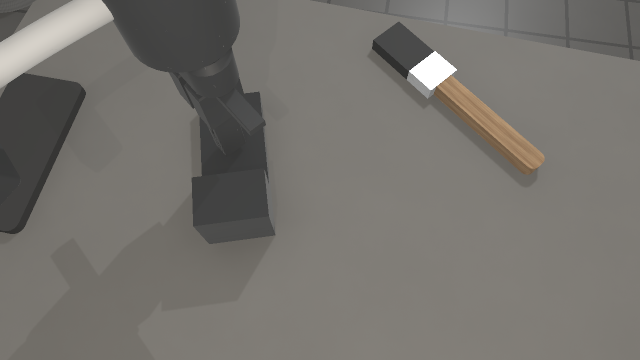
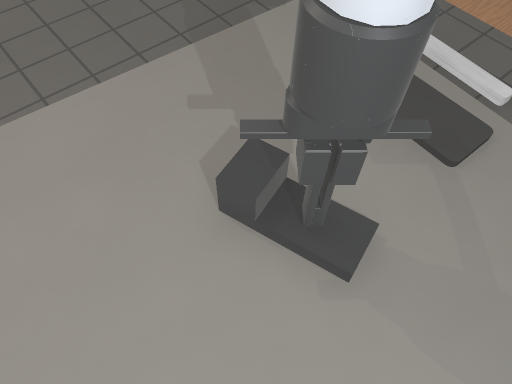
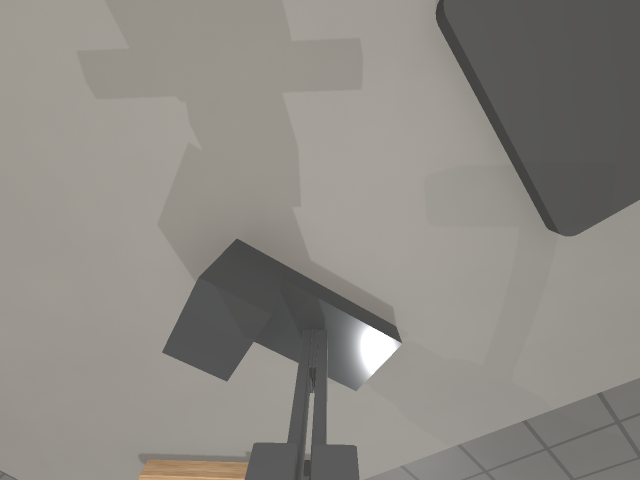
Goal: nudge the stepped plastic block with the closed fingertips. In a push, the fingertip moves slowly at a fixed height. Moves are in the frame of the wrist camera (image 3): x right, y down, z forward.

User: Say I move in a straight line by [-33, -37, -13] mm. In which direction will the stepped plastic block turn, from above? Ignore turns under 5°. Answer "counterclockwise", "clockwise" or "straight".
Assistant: counterclockwise

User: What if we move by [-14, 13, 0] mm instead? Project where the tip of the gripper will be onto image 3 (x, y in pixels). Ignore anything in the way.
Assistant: [293, 361]

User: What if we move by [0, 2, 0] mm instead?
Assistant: [315, 345]

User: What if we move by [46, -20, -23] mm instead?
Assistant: [403, 320]

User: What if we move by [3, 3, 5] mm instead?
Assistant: [320, 342]

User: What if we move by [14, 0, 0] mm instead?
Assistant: [339, 341]

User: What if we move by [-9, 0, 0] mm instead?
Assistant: [301, 341]
